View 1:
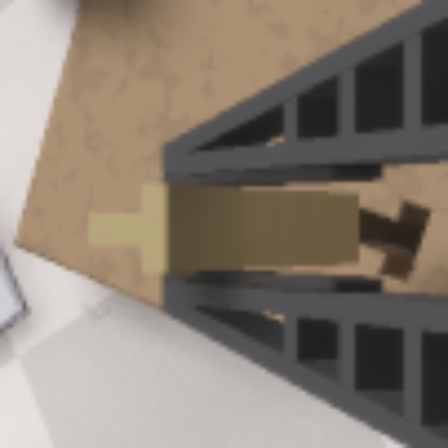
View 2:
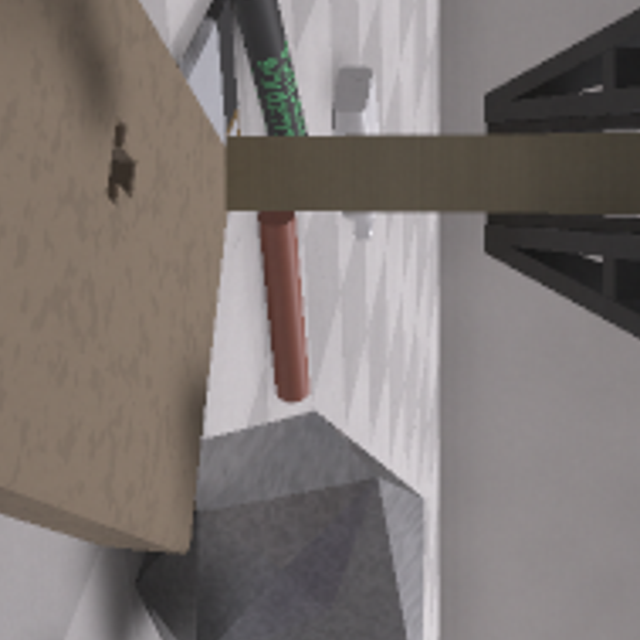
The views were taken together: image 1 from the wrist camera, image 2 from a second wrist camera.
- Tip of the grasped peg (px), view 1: (325,228)
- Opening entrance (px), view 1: (385,235)
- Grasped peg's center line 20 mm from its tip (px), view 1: (248,228)
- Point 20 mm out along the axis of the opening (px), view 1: (295,227)
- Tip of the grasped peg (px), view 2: (236,173)
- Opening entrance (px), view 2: (123,166)
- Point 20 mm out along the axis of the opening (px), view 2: (305,175)
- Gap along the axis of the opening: 12.4 mm
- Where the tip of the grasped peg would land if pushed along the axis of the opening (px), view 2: (125,168)
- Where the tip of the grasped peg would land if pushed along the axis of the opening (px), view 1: (379,233)
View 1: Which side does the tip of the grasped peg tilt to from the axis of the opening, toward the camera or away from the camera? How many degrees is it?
7.6° away
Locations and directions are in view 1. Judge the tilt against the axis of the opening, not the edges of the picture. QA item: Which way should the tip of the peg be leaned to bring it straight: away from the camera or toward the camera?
The tip should be leaned 7.6° toward the camera.
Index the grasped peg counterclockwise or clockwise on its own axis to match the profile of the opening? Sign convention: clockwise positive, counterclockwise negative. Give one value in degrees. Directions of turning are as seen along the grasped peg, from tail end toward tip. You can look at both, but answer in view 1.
18.2
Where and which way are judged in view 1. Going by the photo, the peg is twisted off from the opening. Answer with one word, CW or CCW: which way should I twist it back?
CW
